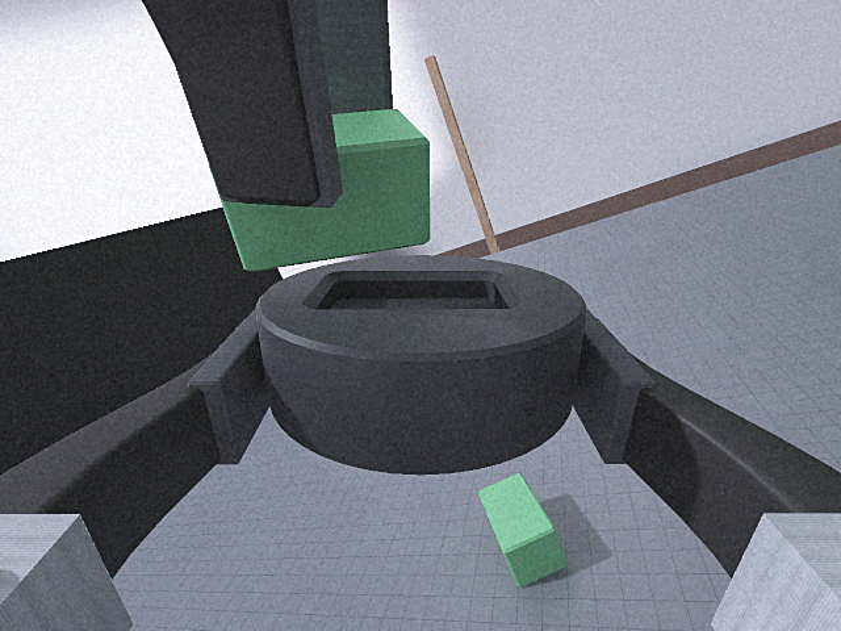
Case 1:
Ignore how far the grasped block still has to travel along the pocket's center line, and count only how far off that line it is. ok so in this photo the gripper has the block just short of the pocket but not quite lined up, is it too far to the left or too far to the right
too far to the left
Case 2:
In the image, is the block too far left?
Yes
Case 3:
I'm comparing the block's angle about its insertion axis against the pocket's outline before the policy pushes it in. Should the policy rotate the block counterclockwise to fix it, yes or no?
No.
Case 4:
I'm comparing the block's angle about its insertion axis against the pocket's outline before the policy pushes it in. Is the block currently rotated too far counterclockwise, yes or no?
Yes.
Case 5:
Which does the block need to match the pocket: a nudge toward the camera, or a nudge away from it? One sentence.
It needs a nudge toward the camera.
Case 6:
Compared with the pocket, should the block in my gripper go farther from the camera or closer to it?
It should go closer to the camera.
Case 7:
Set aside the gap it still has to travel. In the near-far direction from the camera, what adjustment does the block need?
Move it nearer the camera.
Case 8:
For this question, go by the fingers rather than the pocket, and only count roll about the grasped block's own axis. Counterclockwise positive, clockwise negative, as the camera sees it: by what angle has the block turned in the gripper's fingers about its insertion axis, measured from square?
25.7°
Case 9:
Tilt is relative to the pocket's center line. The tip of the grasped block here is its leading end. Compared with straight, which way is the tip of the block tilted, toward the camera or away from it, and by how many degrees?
Away from the camera, 19.1°
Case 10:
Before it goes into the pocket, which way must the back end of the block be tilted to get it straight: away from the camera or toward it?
The back end must be tilted 19.1° away from the camera.
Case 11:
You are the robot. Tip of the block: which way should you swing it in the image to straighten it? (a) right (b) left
b
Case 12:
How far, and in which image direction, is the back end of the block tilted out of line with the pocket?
3.0° to the left
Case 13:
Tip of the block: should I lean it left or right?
Left.
